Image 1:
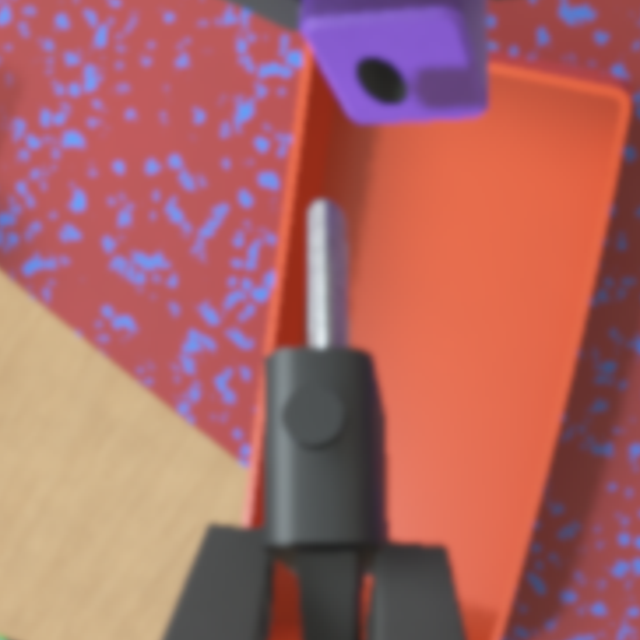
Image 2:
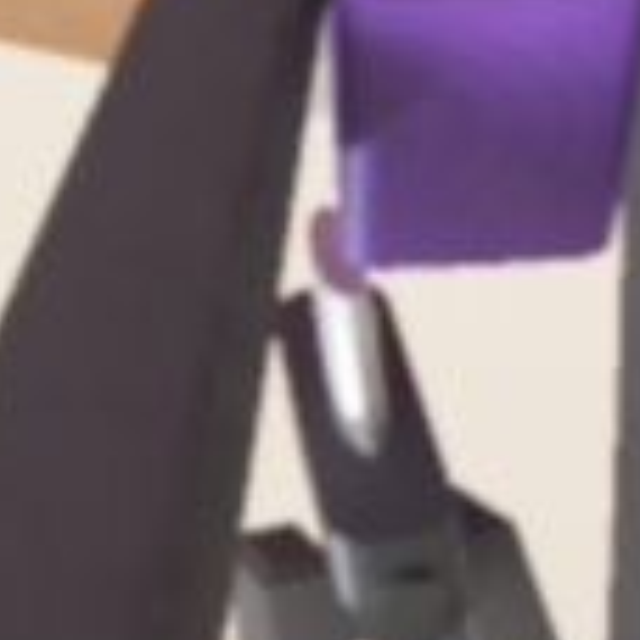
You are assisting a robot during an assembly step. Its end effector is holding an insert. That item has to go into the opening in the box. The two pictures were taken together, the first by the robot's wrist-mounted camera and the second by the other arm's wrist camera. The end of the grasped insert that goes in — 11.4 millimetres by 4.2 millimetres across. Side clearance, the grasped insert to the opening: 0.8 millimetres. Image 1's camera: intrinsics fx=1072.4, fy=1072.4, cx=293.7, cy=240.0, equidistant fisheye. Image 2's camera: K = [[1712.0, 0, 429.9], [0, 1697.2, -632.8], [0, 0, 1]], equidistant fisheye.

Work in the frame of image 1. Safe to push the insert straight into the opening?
Not yet. Swing the insert's tail end 4° left and 6° away from the camera, pivoting on its tip. Twist it 9° counterclockwise, as seen from its tail end. Shift the insert 6 mm right and 3 mm toward the camera. Then slide it straight in.
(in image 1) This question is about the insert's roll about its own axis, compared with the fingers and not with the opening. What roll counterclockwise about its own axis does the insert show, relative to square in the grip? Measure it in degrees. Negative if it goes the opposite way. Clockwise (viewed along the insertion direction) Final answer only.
7
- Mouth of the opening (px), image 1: (382, 82)
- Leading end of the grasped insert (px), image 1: (328, 220)
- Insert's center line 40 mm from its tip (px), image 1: (332, 573)
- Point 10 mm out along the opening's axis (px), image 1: (379, 160)
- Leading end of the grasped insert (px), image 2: (335, 250)
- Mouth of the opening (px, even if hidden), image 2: (423, 121)
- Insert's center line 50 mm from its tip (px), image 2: (387, 578)
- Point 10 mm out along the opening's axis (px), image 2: (419, 209)
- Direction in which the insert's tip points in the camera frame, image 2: [-0.06, -0.95, -0.30]
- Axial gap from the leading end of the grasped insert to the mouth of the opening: 17 mm
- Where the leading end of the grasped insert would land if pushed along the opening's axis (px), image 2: (335, 108)
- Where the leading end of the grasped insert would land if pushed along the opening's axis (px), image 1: (335, 91)
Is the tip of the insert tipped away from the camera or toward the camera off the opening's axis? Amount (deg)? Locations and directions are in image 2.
Away, 4°
